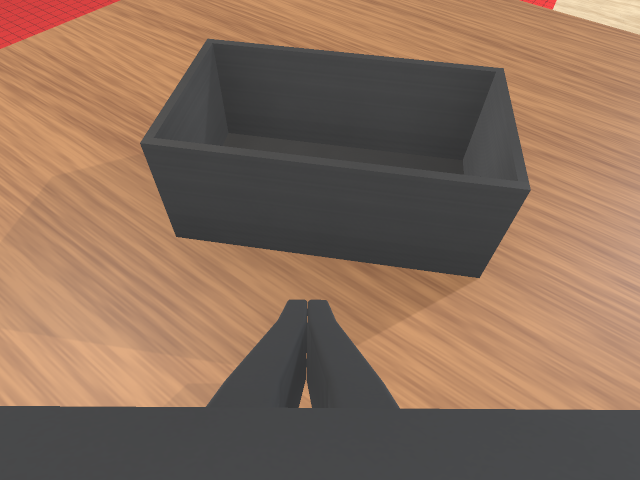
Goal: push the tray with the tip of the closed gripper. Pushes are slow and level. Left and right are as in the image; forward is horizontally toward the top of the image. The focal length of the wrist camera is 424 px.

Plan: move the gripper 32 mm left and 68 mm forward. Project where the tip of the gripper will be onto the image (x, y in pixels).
[242, 196]

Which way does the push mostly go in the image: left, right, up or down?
up

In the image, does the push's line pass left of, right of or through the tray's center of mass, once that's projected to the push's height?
Left of it

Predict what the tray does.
It slides, and turns clockwise by about 15° (seen from above).

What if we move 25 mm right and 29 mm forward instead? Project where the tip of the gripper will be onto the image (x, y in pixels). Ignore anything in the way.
[367, 265]

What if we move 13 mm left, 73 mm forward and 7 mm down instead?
[283, 200]

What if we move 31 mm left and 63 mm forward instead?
[243, 204]

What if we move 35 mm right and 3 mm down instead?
[399, 332]

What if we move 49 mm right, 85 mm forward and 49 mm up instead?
[428, 89]
